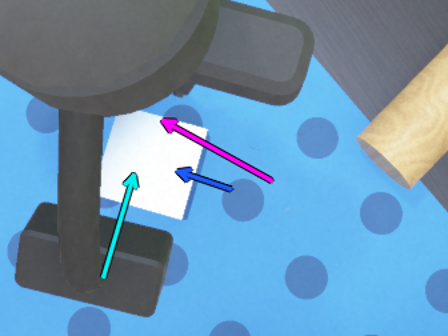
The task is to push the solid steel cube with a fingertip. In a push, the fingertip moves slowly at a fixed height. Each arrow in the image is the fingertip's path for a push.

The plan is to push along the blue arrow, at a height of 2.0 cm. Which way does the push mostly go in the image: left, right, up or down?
left

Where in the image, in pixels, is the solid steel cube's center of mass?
[154, 164]

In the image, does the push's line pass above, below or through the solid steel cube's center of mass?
Through it

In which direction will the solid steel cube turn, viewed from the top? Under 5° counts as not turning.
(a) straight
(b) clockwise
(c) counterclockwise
a
